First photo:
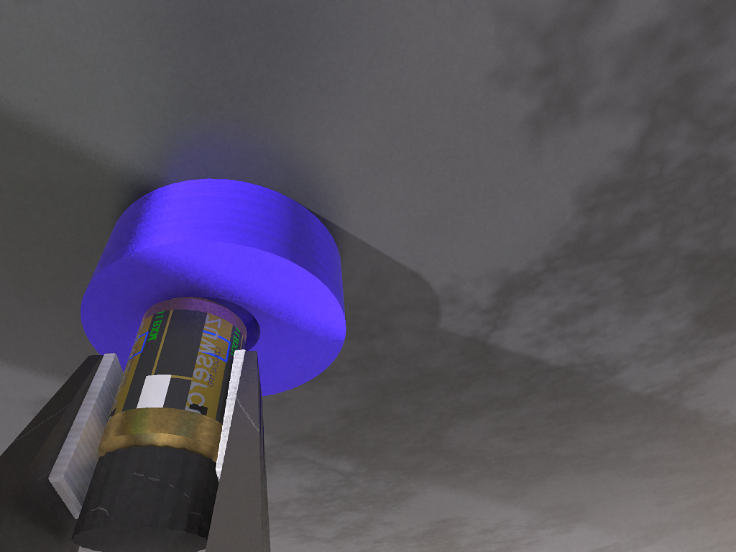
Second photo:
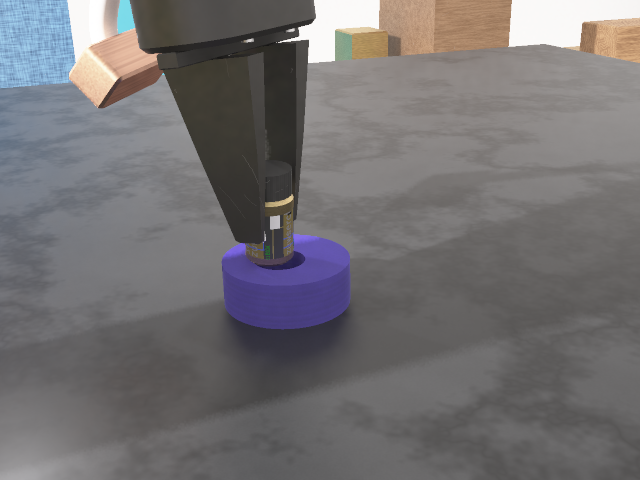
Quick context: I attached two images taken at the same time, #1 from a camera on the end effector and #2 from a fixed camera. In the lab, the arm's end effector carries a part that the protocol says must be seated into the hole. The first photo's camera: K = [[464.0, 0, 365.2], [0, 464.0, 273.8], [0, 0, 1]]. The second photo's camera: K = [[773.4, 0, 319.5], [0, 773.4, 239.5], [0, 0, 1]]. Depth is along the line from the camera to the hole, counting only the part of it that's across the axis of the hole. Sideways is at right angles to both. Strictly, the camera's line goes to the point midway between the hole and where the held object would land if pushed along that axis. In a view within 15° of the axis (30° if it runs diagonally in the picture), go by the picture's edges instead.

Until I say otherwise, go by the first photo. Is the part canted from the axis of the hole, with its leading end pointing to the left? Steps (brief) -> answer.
Leading end at (197, 321)
30 mm back along its center line: (165, 453)
If it were straight, that would be at (171, 449)
The difference has a component of 5.4 px to the left
At about 5.75 px/mm, that's 5.4 / 5.75 = 0.9 mm
Its rear end leans asin(0.9 / 30) = 2° that way, so its leading end points to the right
=> No

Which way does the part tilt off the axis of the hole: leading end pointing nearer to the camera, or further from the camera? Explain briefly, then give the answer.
If it were straight, the part would be seen about 52° from end-on
It's seen about 56° from end-on
Its rear end leans 56 - 52 = 4° further from the camera, so its leading end points nearer to the camera
=> Nearer

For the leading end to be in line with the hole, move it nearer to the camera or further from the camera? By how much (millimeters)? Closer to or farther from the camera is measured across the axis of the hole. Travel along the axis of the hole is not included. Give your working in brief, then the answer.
The first photo: leading end at (197, 321), hole at (208, 330)
The second photo: leading end at (269, 257), hole at (279, 259)
Let g be the gap along the axis, d the offset away from the first photo's camera, and s the offset to the right in the first photo
s ≈ -2.7 mm
In the first photo it looks -1.6 mm out along the axis: 0.8 g + 0.6 d + 0.01 s = -1.6
In the second photo it looks 1.1 mm out along the axis: 0.92 g - 0.29 d + 0.27 s = 1.1
Solving: g = 0.8 mm, d = -3.7 mm
=> Further, 3.7 mm
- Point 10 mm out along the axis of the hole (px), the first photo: (202, 366)
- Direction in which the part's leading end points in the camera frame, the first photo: [-0.04, -0.75, 0.66]
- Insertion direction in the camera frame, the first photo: [-0.09, -0.71, 0.70]
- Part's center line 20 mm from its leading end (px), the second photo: (269, 218)
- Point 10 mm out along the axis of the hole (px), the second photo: (278, 239)
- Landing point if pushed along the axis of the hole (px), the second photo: (269, 259)
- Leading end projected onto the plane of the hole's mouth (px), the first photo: (198, 319)

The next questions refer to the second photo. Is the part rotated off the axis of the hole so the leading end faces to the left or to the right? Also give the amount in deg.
Left, 1 degree

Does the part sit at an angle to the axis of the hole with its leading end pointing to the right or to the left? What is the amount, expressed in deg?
Left, 1 degree
